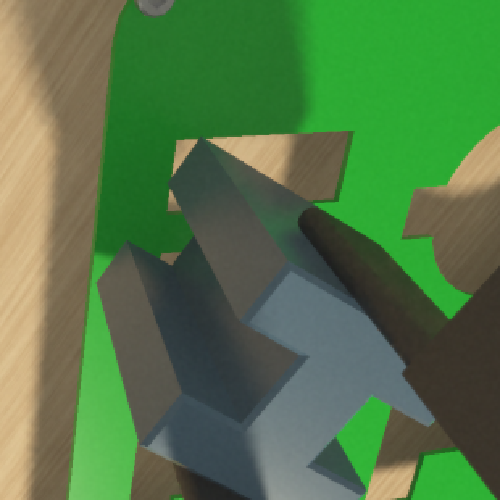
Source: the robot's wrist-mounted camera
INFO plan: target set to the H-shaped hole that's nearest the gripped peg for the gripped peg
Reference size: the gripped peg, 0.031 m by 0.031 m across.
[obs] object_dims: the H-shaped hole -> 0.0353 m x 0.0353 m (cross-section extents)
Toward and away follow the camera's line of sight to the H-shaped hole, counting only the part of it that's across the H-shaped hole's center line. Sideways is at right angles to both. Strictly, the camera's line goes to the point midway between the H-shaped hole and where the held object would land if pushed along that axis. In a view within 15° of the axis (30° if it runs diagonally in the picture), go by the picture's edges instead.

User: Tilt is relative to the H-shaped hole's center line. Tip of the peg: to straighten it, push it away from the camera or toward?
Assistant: Toward
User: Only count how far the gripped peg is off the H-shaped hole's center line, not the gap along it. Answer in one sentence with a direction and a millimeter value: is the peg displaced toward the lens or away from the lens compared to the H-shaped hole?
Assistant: It is displaced 8.9 mm toward the lens.
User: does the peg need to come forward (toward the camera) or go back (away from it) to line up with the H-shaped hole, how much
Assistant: back, 8.9 mm
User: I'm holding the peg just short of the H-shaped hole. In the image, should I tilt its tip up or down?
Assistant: Down
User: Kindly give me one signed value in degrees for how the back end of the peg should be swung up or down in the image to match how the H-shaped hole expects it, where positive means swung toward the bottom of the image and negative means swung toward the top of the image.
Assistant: -9°
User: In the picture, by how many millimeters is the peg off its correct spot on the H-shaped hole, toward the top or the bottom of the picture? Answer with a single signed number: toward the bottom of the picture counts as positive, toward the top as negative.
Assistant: +7.0 mm
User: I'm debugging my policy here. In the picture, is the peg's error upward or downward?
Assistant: Downward
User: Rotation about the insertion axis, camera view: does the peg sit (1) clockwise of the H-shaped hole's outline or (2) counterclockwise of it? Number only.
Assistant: 1
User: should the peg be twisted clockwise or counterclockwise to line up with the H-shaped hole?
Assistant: counterclockwise
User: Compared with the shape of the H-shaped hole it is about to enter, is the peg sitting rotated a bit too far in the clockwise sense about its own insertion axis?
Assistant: Yes
